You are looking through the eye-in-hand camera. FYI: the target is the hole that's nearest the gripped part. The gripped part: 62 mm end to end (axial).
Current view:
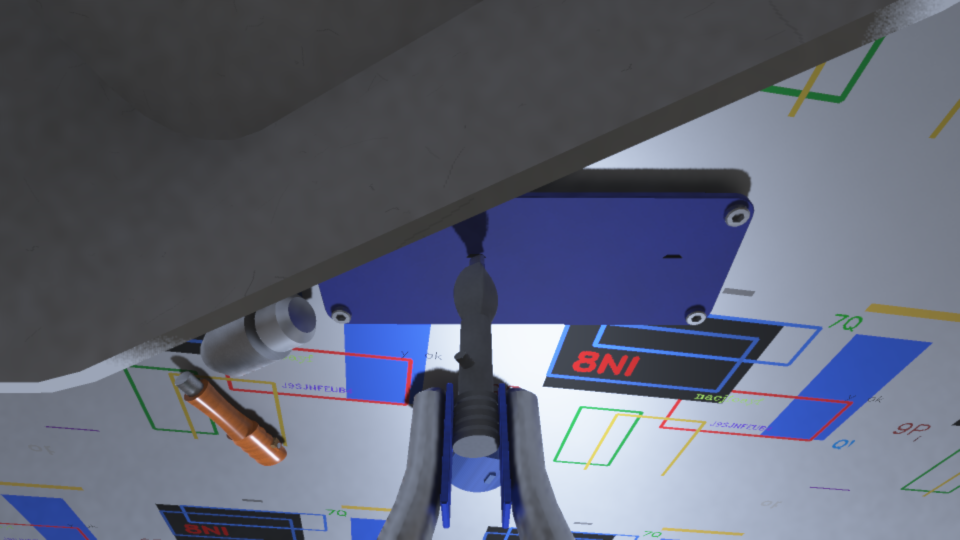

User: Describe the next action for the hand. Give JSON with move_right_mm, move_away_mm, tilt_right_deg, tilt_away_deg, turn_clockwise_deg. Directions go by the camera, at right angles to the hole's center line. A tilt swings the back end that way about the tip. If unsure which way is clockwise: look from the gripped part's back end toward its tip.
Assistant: {"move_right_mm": 0.1, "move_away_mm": 0.0, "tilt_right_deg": 0, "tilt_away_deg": 0, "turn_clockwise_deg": 29}
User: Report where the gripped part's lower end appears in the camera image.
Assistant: [475, 257]
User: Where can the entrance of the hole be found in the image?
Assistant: [476, 256]
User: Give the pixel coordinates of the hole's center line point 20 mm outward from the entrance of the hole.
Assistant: [475, 302]
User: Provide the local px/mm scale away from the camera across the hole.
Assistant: 2.6
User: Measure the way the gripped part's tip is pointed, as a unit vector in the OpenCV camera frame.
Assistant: [0.00, -0.65, 0.76]
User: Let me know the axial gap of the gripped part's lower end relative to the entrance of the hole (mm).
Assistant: 0.8
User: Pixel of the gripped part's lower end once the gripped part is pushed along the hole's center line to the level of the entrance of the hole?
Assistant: [475, 255]
